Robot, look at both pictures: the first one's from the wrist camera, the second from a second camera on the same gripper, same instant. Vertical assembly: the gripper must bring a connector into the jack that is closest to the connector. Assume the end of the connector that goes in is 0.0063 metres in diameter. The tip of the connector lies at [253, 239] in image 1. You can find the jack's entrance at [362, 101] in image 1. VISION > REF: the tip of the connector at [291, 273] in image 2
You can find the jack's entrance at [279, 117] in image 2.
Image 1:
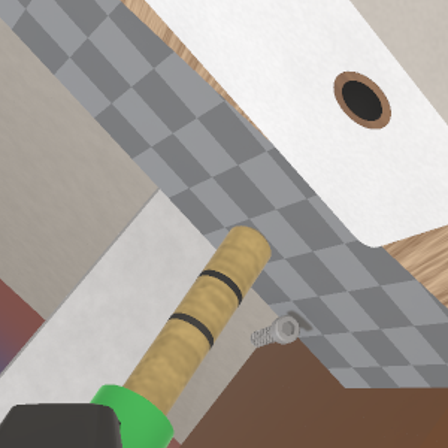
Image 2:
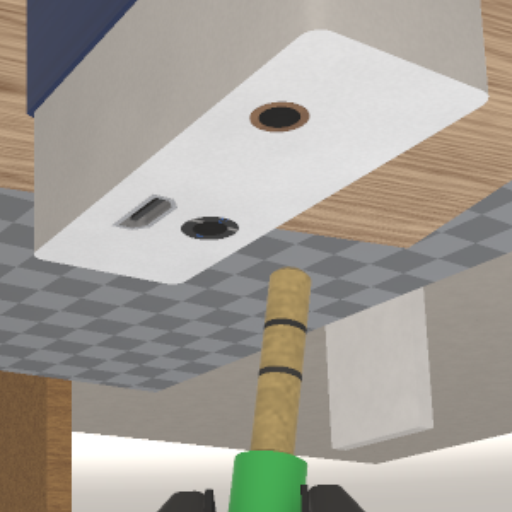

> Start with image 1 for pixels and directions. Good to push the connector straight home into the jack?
No. Swing the connector's back end 3.9° to the left and 10.6° further from the camera, pivoting on its tip. Move the connector 0.0006 m nearer to the camera. Then guide it straight in.
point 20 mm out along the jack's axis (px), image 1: [277, 205]
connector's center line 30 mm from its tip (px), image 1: [136, 413]
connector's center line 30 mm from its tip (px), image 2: [271, 462]
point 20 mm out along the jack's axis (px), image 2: [285, 238]
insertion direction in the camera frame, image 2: [-0.04, -0.98, 0.19]
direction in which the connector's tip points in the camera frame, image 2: [0.10, -0.94, 0.32]
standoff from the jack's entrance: 0.0257 m
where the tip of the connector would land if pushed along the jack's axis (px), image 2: [283, 117]
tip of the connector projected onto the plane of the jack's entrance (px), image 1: [361, 104]
